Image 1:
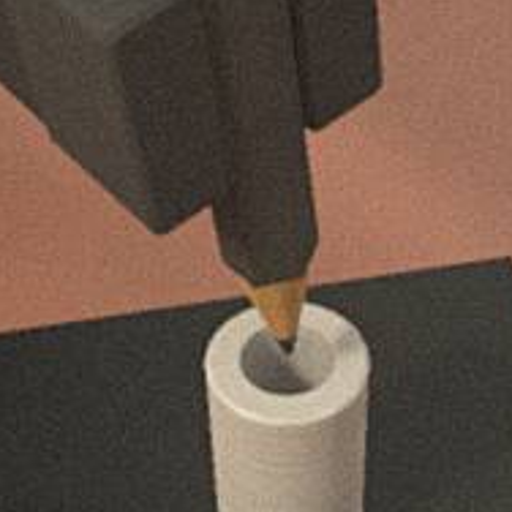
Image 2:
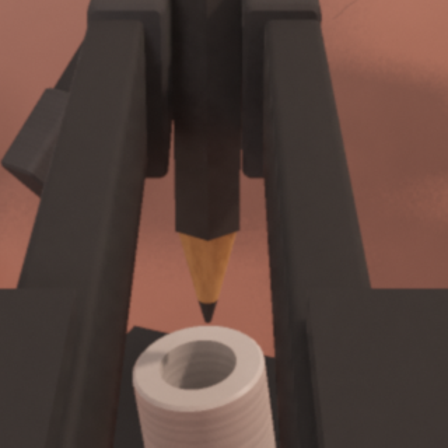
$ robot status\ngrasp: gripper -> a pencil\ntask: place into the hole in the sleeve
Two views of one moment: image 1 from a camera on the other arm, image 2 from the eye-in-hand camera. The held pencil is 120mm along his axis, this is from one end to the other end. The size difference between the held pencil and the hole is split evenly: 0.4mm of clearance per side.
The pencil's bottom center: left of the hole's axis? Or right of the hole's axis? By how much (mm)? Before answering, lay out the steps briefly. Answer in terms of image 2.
Bottom at [207, 321], hole at [197, 364]
Gap along the axis ≈ 4.3 mm
Pushed straight in, it lands at [212, 350]
Its miss has a component of 16.3 px right
Scale that way ≈ 8.3 px/mm
Offset = 16.3 / 8.3 = 2.0 mm
So: Right, 2.0 mm
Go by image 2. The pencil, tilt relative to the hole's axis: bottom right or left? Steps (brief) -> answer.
Bottom at [207, 321]
30 mm back along its center line: [206, 96]
If it were straight, that would be at [174, 97]
The difference has a component of 31.5 px right
At about 9.01 px/mm, that's 31.5 / 9.01 = 3.5 mm
Its back end leans asin(3.5 / 30) = 7° that way, so its bottom points left
So: Left
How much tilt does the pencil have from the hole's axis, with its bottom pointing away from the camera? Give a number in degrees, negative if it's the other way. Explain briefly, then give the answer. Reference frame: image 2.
If it were straight, the pencil would be seen about 55° from end-on
It's seen about 54° from end-on
Its back end leans 55 - 54 = 1° towards the camera, so its bottom points away from the camera
So: 1
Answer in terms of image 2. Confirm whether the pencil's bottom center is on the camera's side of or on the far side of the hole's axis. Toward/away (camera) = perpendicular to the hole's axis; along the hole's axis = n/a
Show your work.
Image 2: bottom at [207, 321], hole at [197, 364]
Image 1: bottom at [288, 351], hole at [287, 358]
Let g be the gap along the axis, d the offset away from image 2's camera, and s the offset to the right in image 2
s ≈ 2.0 mm
In image 2 it looks 4.7 mm out along the axis: 0.8 g + 0.6 d = 4.7
In image 1 it looks 0.7 mm out along the axis: 0.67 g - 0.53 d - 0.52 s = 0.7
Solving: g = 4.3 mm, d = 2.1 mm
So: Far side
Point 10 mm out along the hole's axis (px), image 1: [285, 285]
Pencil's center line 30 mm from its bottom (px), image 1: [245, 108]
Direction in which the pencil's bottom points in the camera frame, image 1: [0.09, 0.49, 0.87]
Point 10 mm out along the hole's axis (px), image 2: [187, 294]
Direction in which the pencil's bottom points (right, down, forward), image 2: [0.00, 0.92, 0.38]
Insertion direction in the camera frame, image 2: [0.12, 0.92, 0.37]
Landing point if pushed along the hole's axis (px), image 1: [289, 382]
